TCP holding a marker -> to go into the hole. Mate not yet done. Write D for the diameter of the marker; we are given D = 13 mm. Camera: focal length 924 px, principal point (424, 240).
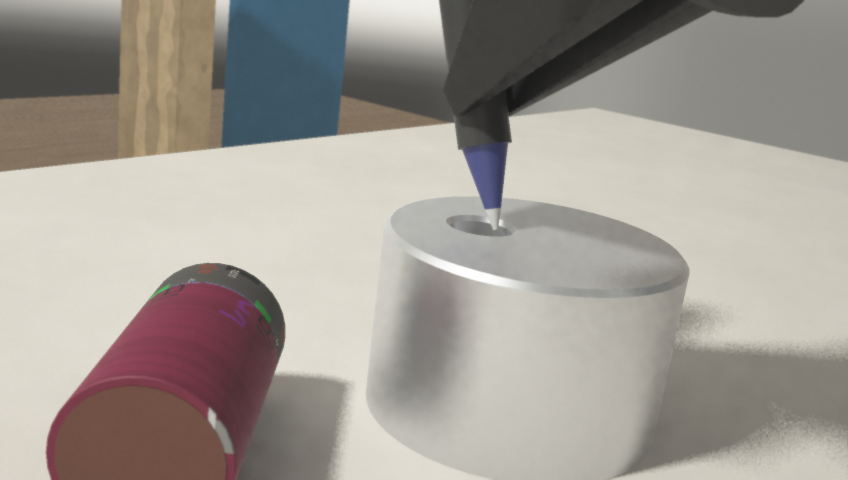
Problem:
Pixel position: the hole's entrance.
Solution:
(481, 225)

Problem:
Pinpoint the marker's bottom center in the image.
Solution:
(495, 229)

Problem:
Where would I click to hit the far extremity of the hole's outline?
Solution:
(483, 217)

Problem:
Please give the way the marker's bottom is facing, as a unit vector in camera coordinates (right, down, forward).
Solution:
[0.13, 0.99, 0.03]

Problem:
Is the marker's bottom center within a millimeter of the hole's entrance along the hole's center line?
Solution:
yes

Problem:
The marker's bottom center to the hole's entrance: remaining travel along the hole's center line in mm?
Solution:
0 mm

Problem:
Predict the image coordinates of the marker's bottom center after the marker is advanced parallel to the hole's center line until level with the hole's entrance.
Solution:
(495, 231)

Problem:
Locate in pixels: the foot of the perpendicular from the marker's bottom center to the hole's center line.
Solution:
(481, 223)

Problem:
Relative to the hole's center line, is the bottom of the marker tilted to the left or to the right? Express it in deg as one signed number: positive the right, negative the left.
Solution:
16

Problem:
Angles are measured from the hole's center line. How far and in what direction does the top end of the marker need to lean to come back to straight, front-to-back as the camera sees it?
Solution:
14° toward the camera

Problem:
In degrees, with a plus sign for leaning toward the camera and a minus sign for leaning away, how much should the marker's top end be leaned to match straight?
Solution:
+14°

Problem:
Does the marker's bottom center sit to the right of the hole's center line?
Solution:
yes

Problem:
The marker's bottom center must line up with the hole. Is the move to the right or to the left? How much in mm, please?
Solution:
3 mm left

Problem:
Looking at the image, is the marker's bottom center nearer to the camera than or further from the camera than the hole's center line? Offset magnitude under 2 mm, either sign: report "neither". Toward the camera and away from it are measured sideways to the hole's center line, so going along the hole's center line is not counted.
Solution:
nearer
